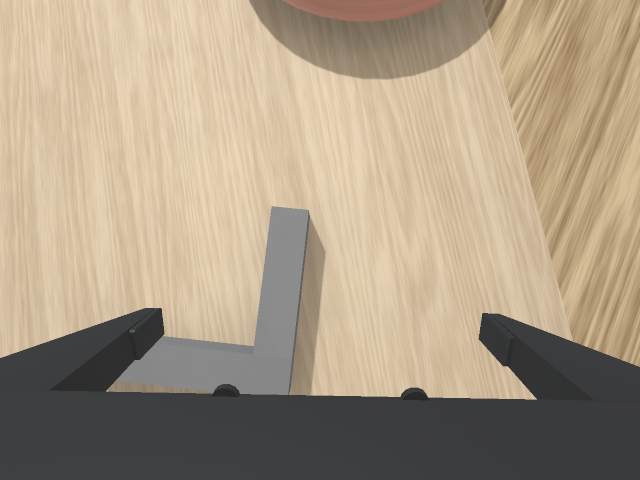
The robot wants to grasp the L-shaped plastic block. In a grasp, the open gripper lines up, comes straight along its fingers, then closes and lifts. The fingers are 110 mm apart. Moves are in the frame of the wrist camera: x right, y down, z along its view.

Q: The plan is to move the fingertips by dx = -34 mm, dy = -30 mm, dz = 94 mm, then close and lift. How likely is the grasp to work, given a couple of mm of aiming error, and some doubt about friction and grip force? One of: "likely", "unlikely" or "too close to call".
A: too close to call
